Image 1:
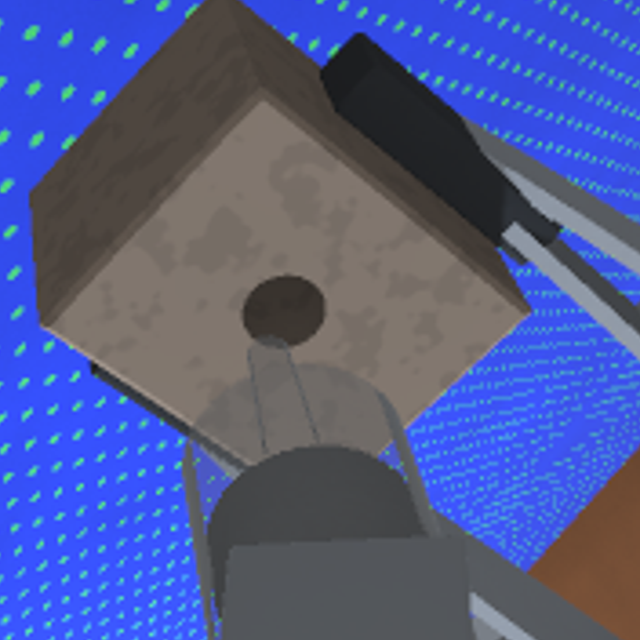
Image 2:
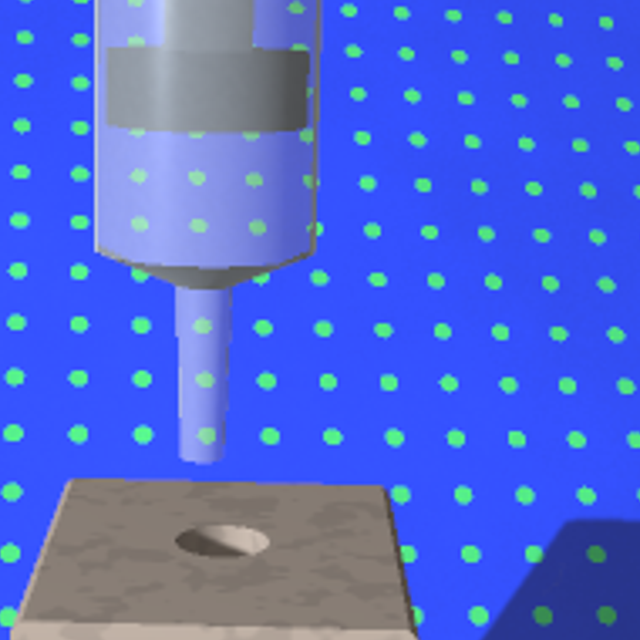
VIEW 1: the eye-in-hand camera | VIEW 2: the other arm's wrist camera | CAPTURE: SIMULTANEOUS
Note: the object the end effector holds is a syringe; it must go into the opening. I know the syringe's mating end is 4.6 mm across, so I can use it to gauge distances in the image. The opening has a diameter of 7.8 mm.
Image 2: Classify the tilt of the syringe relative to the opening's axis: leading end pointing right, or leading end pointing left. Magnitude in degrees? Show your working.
Leading end at (202, 456)
30 mm back along its center line: (207, 97)
If it were straight, that would be at (209, 98)
The difference has a component of 2.3 px left
At about 12.4 px/mm, that's 2.3 / 12.4 = 0.2 mm
Its rear end leans asin(0.2 / 30) = 0° that way
Final answer: 0°

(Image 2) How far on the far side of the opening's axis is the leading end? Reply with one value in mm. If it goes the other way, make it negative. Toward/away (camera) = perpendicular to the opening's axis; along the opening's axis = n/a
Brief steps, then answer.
Image 2: leading end at (202, 456), opening at (222, 541)
Image 1: leading end at (267, 353), opening at (284, 312)
Let g be the gap along the axis, d the offset away from image 2's camera, and s the offset to the right in image 2
s ≈ -1.8 mm
In image 2 it looks 6.9 mm out along the axis: 0.94 g + 0.34 d = 6.9
In image 1 it looks 3.0 mm out along the axis: 0.51 g - 0.72 d - 0.47 s = 3.0
Solving: g = 6.7 mm, d = 1.8 mm
Final answer: 1.8
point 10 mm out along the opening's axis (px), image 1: (302, 367)
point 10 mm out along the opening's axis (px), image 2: (225, 425)
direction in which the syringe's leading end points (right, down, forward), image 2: [-0.02, 0.99, 0.16]
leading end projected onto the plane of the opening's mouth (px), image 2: (200, 533)
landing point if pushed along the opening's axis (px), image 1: (257, 316)
